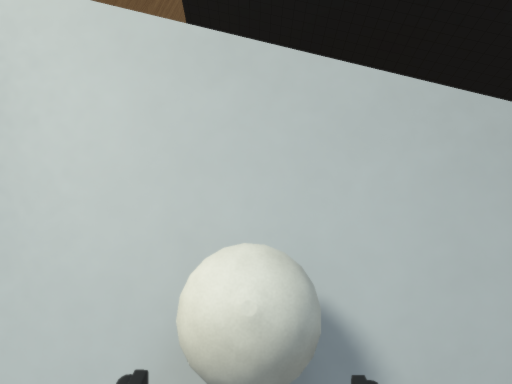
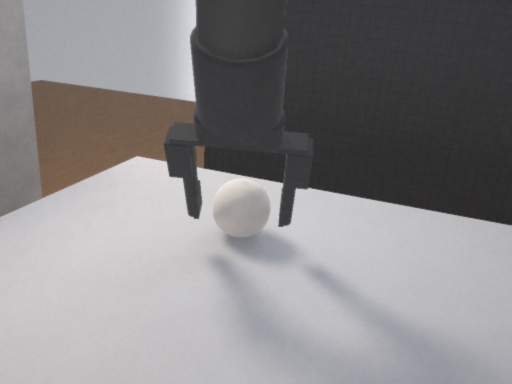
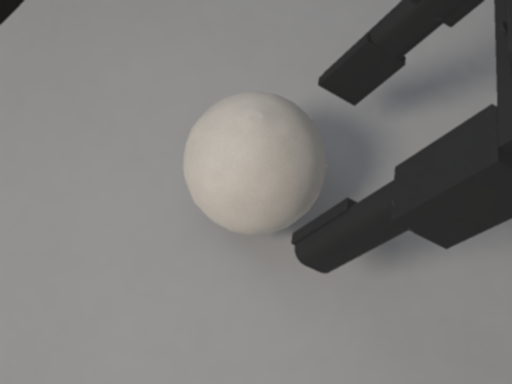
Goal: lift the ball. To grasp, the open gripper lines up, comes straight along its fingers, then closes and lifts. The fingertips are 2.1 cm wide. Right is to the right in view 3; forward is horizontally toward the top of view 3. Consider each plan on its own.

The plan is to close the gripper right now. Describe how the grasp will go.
It slips out as the fingers close.

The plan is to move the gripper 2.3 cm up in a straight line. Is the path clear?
Yes

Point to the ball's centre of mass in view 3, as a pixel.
(254, 163)

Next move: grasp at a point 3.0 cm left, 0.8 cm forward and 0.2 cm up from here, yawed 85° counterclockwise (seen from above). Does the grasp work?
Yes

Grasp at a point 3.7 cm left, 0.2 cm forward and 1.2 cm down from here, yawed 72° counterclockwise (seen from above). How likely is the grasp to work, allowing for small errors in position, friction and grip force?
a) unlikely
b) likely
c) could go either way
b

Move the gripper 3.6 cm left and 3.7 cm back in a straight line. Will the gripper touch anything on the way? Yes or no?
Yes

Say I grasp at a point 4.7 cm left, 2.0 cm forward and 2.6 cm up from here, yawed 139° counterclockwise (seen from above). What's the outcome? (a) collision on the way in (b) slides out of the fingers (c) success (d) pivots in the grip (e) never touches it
e

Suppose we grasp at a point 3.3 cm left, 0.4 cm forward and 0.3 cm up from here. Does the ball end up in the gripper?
Yes

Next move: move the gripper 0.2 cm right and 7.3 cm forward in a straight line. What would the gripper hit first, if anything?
The ball

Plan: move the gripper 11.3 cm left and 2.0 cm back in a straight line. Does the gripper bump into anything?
Yes.
